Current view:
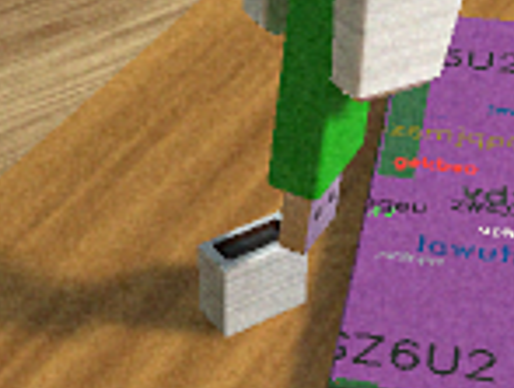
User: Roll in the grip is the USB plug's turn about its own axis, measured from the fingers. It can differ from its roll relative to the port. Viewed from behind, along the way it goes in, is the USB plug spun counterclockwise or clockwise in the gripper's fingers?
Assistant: counterclockwise

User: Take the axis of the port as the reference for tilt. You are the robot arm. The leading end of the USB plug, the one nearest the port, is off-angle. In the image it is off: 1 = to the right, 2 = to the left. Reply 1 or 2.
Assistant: 2

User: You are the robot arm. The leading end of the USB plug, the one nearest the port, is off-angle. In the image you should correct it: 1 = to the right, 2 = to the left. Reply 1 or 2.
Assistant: 1

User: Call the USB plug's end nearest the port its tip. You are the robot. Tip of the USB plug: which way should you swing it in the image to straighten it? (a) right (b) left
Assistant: a

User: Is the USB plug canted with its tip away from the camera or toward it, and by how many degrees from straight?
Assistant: Tip toward the camera, 3°

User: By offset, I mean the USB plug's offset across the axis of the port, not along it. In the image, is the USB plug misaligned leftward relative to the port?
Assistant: No

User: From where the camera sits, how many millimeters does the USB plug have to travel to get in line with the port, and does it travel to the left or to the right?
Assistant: 8.2 mm, to the left

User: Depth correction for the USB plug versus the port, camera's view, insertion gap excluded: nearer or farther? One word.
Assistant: farther

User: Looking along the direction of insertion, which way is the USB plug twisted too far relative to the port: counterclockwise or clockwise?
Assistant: counterclockwise
